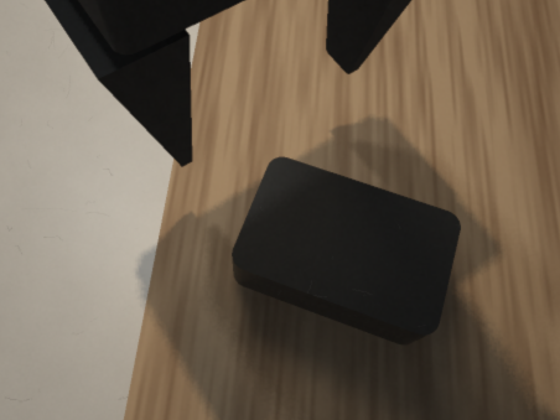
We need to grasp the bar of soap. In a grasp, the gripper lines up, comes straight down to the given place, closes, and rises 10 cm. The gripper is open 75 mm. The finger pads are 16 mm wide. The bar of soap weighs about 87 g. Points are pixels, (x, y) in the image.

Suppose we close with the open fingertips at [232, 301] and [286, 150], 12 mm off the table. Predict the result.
It's held firmly, and lifts cleanly.
